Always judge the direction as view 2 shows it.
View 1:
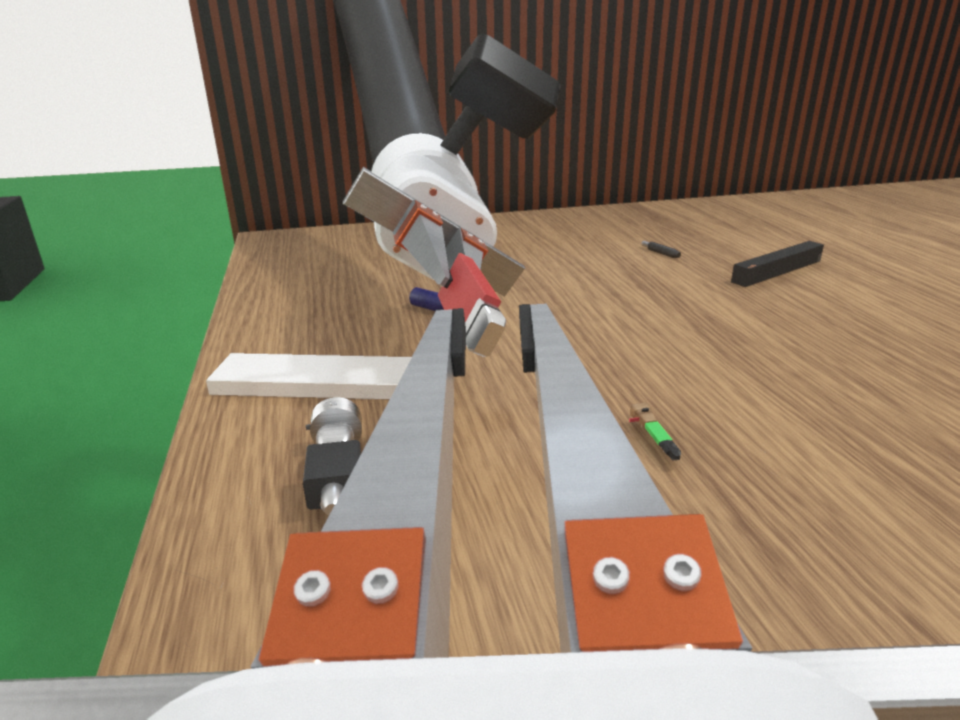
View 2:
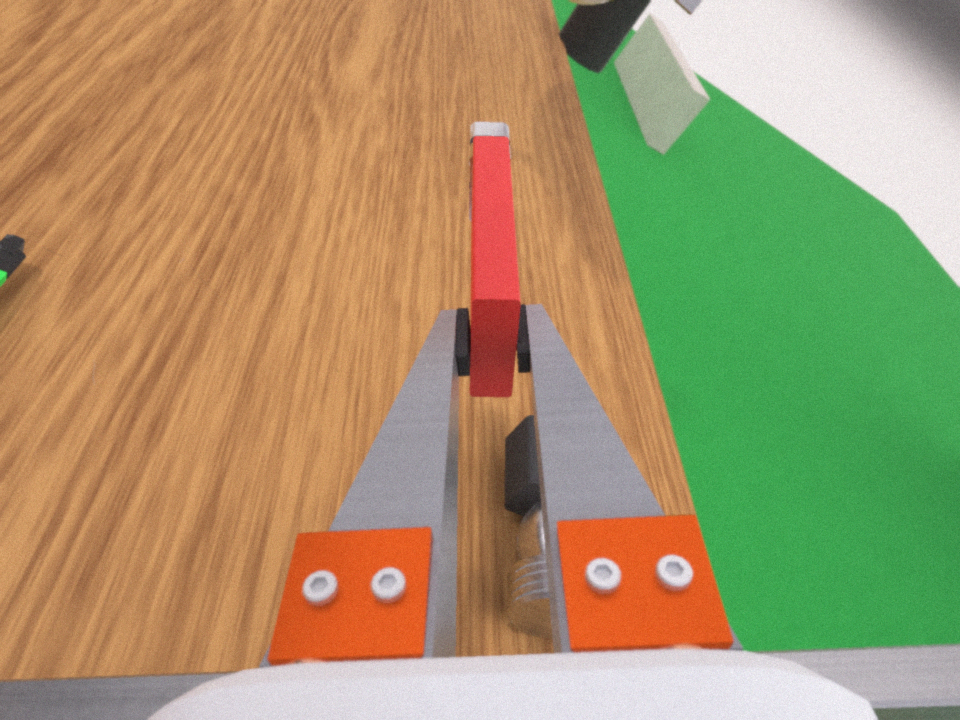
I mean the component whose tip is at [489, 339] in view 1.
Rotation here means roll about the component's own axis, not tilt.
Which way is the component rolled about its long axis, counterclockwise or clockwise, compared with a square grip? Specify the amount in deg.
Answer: Clockwise, 5.9°
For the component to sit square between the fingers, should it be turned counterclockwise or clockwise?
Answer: Counterclockwise
